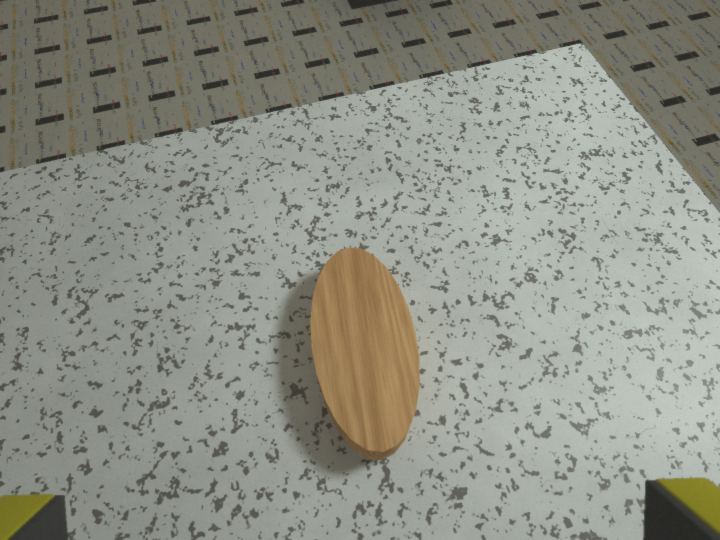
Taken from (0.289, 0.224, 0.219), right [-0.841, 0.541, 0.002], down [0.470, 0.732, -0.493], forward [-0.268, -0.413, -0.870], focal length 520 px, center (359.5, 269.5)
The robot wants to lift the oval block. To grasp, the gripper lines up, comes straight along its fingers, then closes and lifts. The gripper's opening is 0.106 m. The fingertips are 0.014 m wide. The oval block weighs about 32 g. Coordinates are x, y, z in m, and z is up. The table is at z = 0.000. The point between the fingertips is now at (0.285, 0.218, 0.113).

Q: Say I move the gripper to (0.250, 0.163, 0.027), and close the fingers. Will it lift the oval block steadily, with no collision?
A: No.

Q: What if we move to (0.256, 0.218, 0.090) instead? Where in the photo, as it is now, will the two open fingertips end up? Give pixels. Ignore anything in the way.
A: (239, 459) and (684, 448)

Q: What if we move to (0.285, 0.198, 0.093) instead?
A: (82, 451) and (536, 440)
